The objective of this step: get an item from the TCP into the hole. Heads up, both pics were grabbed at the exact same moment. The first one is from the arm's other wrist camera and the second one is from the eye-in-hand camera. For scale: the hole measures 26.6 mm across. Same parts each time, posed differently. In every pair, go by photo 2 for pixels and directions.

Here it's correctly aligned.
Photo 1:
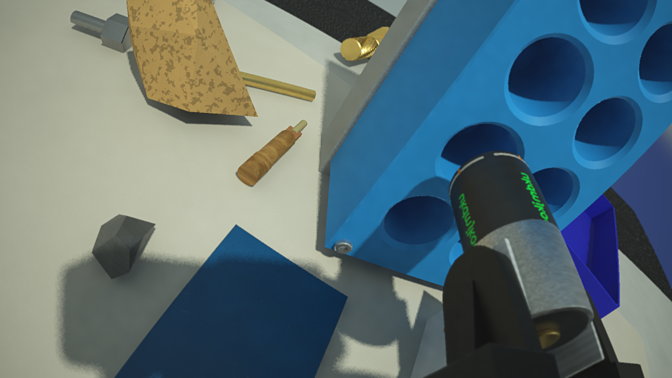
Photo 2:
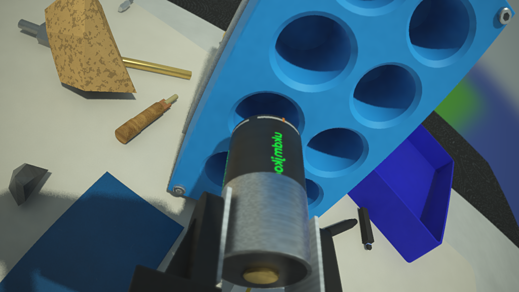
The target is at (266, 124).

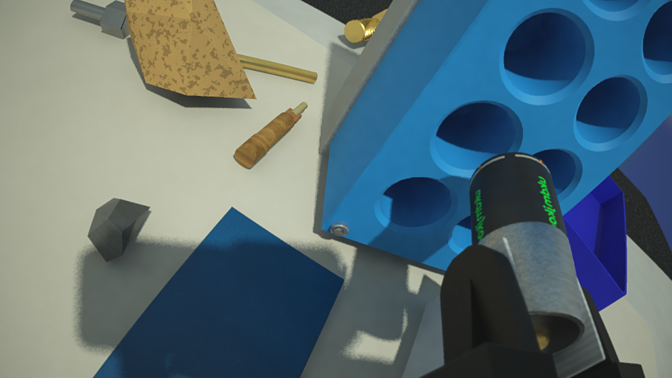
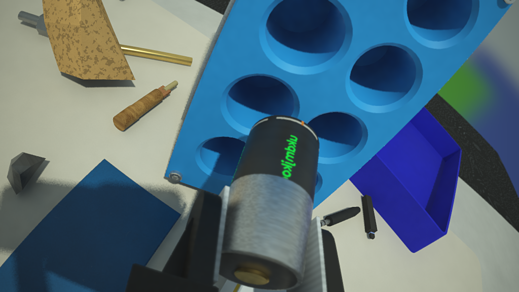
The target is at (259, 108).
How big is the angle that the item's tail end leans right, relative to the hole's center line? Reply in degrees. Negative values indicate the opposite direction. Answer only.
-9
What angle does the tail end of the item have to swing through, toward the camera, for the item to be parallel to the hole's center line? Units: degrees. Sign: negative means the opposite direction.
-1
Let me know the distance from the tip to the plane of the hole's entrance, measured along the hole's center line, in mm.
13 mm

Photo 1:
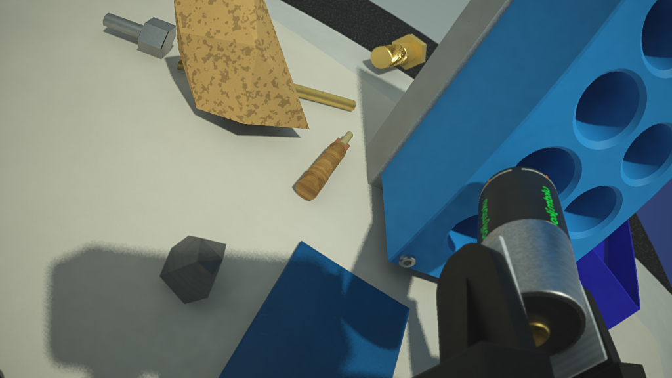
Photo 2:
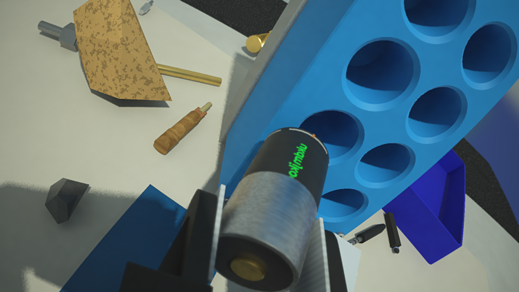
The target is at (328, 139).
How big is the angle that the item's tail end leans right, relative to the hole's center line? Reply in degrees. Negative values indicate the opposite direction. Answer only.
-14
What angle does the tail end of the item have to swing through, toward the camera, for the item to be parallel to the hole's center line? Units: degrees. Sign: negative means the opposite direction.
-12
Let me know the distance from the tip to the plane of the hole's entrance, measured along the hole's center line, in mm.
11 mm

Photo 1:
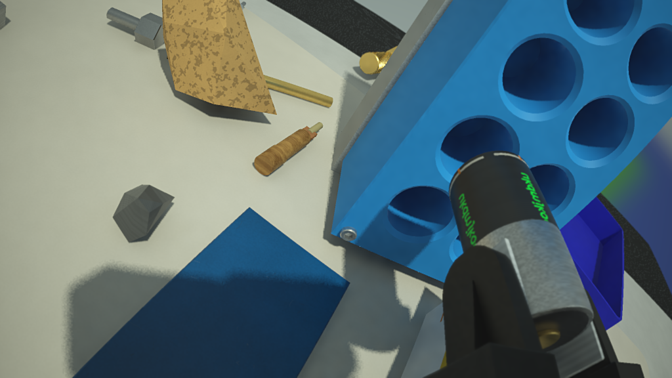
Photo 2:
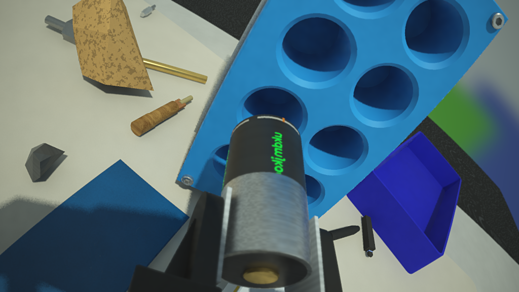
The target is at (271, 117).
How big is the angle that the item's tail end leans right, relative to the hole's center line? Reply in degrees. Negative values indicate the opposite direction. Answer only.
4
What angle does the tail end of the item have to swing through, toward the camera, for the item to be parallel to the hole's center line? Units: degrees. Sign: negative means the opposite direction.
3
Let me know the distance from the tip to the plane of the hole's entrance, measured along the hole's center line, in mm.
20 mm
